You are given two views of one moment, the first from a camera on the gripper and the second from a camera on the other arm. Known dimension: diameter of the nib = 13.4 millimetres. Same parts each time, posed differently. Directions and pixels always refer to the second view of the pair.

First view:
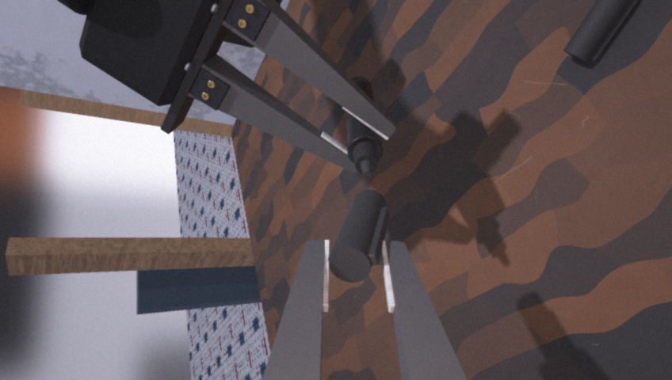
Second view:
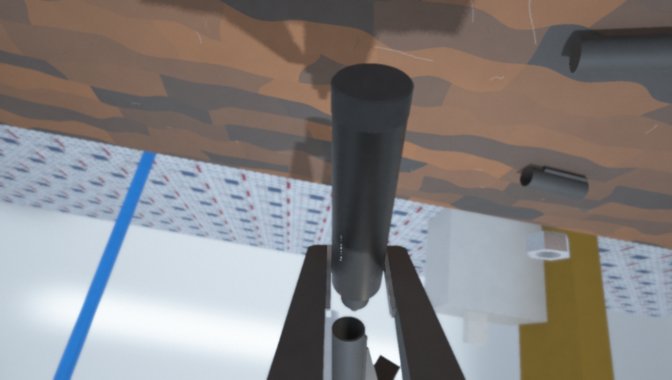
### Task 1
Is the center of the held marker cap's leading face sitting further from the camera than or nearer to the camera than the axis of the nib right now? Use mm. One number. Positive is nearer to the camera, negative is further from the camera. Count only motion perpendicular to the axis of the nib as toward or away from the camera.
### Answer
-1

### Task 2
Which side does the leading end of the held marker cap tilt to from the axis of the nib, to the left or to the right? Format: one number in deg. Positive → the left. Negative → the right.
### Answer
2

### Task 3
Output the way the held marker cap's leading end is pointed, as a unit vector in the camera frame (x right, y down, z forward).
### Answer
[0.00, -0.90, -0.44]

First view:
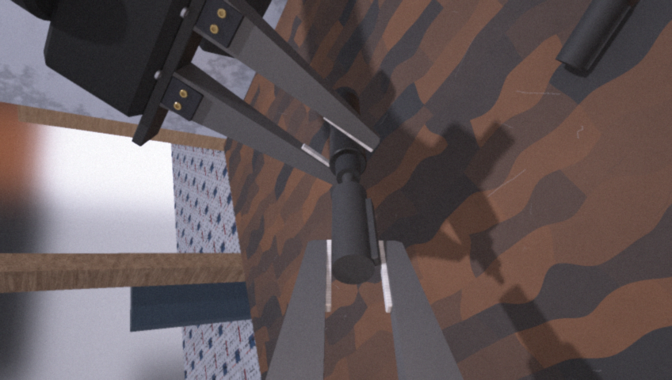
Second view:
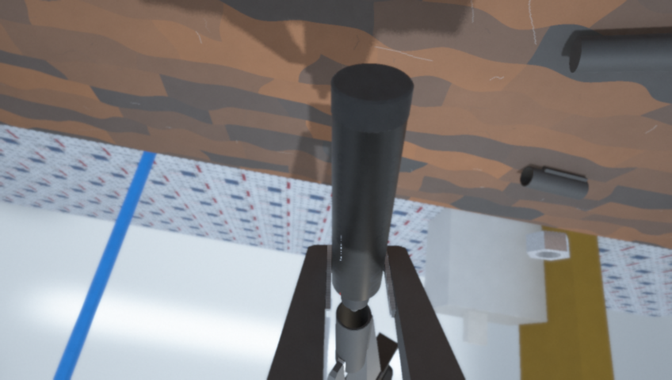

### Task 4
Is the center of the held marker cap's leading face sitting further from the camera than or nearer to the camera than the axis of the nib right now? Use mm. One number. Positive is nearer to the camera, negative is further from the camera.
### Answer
0

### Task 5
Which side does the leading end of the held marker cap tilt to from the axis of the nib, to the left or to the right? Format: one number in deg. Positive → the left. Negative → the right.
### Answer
0

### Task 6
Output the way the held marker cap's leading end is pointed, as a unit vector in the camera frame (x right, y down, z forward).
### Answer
[0.01, -0.73, -0.69]

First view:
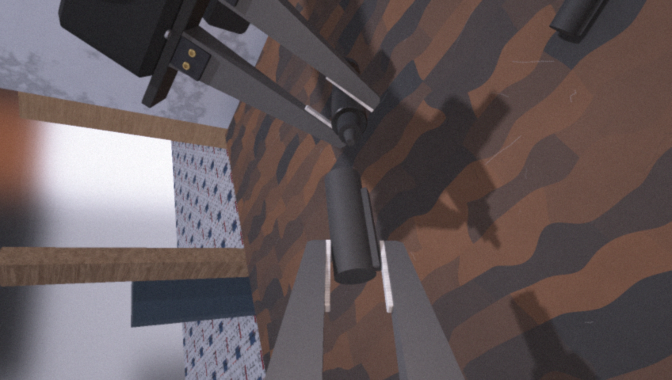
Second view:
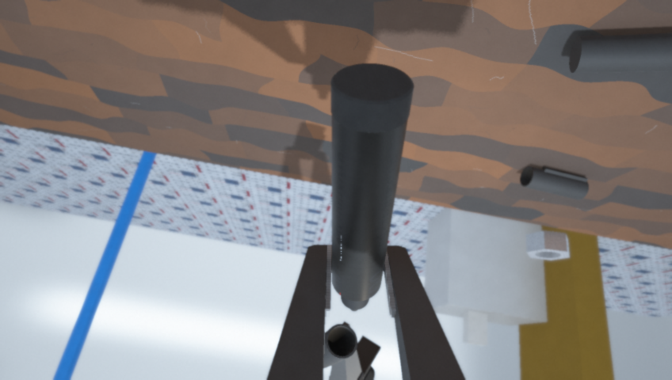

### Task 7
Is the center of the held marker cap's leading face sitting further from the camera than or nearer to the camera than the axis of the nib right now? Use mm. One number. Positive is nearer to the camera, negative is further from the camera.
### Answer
3

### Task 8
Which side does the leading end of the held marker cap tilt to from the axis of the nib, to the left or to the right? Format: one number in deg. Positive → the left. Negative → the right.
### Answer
-14

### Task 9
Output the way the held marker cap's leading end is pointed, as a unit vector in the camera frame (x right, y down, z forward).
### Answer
[0.24, -0.49, -0.84]
